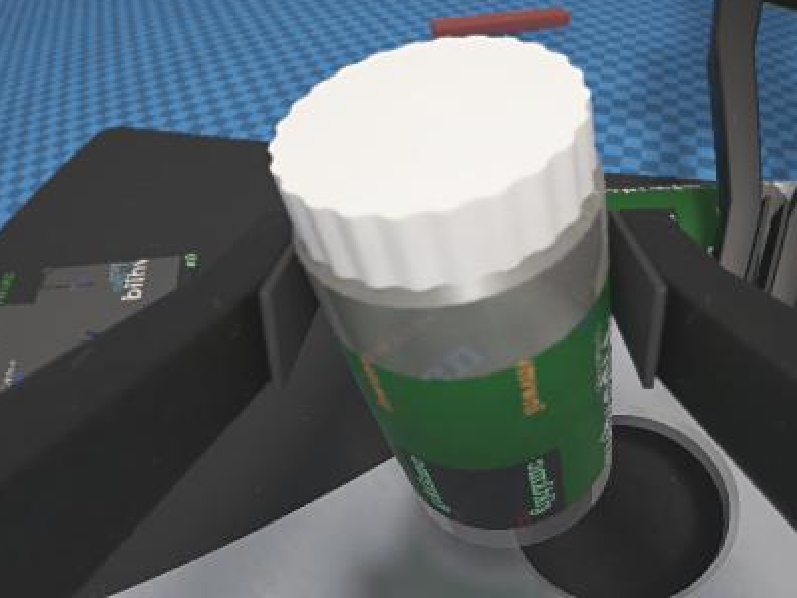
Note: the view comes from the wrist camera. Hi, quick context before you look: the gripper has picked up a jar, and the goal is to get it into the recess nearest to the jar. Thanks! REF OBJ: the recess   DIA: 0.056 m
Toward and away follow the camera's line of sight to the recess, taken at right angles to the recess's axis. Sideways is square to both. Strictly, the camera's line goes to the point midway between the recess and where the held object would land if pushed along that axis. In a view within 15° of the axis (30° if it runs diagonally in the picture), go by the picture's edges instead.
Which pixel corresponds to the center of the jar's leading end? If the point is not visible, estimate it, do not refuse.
[511, 460]
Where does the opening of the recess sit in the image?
[624, 500]
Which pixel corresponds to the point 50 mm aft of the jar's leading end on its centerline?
[480, 335]
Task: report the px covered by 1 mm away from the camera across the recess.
3.5
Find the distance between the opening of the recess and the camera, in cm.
17.3 cm
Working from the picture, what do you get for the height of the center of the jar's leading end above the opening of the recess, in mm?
7.5 mm
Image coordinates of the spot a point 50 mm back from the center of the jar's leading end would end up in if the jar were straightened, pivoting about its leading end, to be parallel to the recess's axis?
[525, 330]
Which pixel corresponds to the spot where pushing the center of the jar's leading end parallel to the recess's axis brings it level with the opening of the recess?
[509, 473]
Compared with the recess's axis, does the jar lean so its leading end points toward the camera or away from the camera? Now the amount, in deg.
away, 4°
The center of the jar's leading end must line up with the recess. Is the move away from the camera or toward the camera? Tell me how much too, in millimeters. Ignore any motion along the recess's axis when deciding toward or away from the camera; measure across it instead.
toward, 0.3 mm
